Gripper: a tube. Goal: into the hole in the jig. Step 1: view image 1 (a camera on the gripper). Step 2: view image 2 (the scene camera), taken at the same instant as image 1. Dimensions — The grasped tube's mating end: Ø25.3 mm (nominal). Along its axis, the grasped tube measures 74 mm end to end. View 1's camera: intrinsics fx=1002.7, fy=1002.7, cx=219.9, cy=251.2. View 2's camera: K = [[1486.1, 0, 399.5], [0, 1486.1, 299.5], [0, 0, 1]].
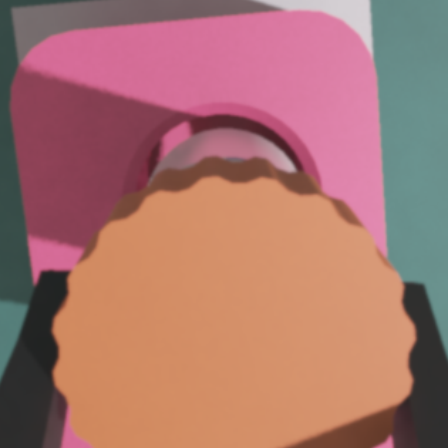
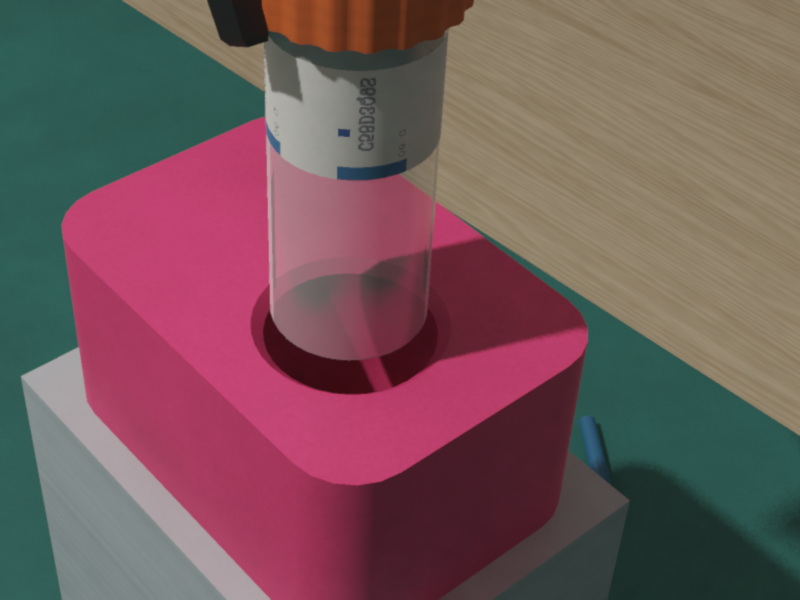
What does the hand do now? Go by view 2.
It's lined up and straight, so guide it straight in.
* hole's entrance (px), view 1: (222, 203)
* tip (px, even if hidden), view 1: (225, 208)
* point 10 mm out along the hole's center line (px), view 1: (223, 215)
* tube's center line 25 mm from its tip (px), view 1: (227, 240)
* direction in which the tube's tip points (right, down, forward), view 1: [-0.01, -0.22, 0.98]
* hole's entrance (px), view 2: (350, 322)
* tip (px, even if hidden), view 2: (348, 309)
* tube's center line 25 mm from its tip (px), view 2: (352, 187)
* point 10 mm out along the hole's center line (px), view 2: (352, 276)
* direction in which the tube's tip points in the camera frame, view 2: [-0.04, 0.73, 0.68]
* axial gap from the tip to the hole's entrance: 3 mm
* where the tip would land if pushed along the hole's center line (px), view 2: (348, 323)
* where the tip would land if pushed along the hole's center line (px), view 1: (225, 204)
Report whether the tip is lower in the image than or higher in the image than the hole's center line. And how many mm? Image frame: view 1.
0 mm
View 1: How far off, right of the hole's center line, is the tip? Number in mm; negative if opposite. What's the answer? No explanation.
0
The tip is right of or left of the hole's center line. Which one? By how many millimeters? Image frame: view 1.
0 mm
